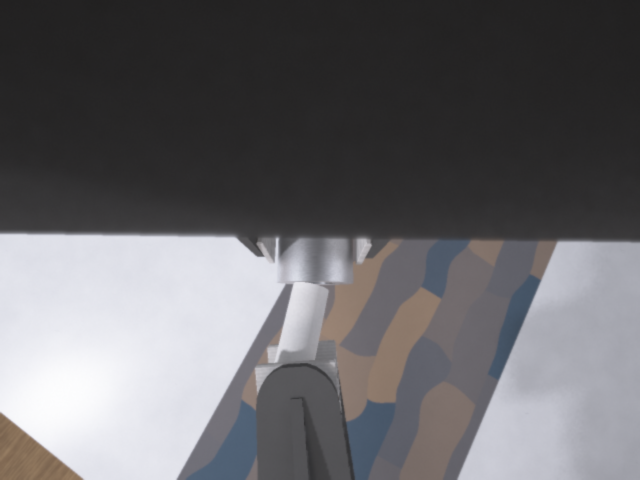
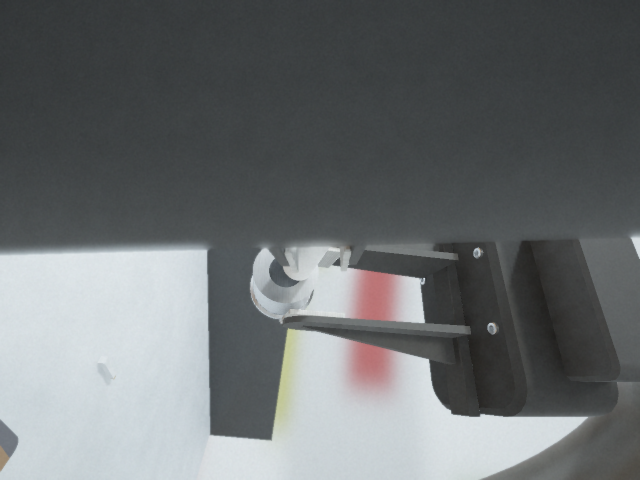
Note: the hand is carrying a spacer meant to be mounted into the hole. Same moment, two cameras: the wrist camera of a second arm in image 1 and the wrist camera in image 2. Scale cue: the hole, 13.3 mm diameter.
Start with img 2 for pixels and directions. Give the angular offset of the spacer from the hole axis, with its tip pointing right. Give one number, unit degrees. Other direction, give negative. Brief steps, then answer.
Tip at (297, 267)
10 mm back along its center line: (305, 253)
If it were straight, that would be at (300, 258)
The difference has a component of 4.1 px right
At about 2.77 px/mm, that's 4.1 / 2.77 = 1.5 mm
Its back end leans asin(1.5 / 10) = 9° that way, so its tip points left
Answer: -9

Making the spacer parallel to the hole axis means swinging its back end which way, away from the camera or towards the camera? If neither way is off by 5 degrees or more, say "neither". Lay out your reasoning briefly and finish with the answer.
Tip at (297, 267)
10 mm back along its center line: (305, 253)
If it were straight, that would be at (300, 258)
The difference has a component of 5.7 px away from the camera
At about 2.57 px/mm, that's 5.7 / 2.57 = 2.2 mm
Its back end leans asin(2.2 / 10) = 13° that way, so its tip points towards the camera
Answer: Towards

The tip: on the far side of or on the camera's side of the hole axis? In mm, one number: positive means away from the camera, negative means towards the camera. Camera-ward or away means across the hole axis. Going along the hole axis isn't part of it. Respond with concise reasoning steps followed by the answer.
Img 2: tip at (297, 267), hole at (286, 270)
Img 1: tip at (311, 287), hole at (315, 283)
Let g be the gap along the axis, d the offset away from img 2's camera, and s the offset to the right in img 2
s ≈ 3.8 mm
In img 2 it looks 2.2 mm out along the axis: 0.33 g + 0.94 d - 0.04 s = 2.2
In img 1 it looks 1.4 mm out along the axis: 1.0 g - 0.01 d - 0.05 s = 1.4
Solving: g = 1.6 mm, d = 1.9 mm
Answer: 1.9

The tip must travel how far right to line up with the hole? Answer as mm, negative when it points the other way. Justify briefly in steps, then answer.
Tip at (297, 267), hole at (286, 270)
Gap along the axis ≈ 1.6 mm
Pushed straight in, it lands at (297, 268)
Its miss has a component of 9.8 px right
Scale that way ≈ 2.57 px/mm
Offset = 9.8 / 2.57 = 3.8 mm
Answer: -3.8

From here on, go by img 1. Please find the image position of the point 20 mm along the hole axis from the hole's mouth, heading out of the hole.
(314, 345)

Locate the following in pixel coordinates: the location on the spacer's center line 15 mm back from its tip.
(300, 335)

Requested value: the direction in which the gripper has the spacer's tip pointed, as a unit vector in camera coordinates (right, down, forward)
[0.20, -0.91, 0.36]

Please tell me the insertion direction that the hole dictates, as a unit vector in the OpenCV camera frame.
[0.01, -0.98, 0.18]

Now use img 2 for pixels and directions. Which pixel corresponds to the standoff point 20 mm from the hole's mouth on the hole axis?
(290, 251)

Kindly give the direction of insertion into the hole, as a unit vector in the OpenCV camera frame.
[-0.17, 0.41, 0.90]

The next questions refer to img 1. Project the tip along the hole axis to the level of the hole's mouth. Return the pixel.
(311, 282)
